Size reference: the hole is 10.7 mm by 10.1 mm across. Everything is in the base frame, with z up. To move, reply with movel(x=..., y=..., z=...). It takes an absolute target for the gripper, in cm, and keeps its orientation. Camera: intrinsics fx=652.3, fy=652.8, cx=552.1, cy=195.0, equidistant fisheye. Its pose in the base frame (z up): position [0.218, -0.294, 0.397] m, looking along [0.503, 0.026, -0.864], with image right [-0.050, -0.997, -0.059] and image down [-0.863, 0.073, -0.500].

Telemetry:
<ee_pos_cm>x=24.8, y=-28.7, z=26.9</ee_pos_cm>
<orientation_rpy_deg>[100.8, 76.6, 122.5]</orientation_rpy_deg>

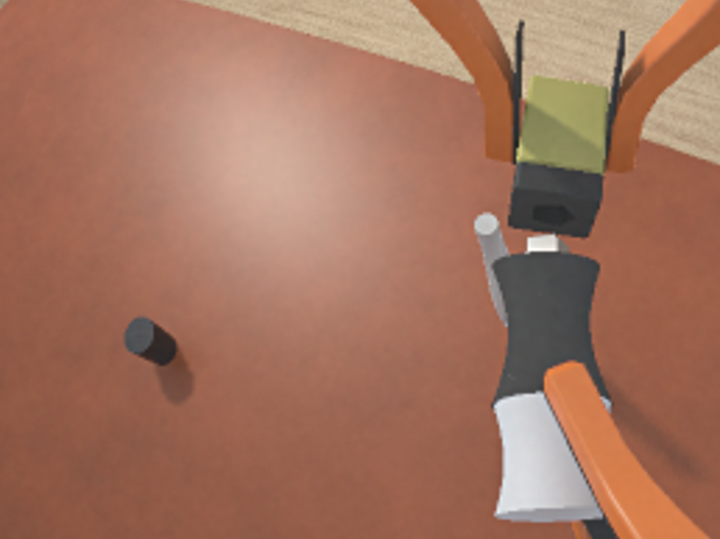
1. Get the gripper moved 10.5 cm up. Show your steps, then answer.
Now at x=24.8, y=-28.7, z=26.9
Move by x=0.0, y=0.0, z=10.5
x: 24.8 + 0.0 = 24.8
y: -28.7 + 0.0 = -28.7
z: 26.9 + 10.5 = 37.4
Final answer: movel(x=24.8, y=-28.7, z=37.4)
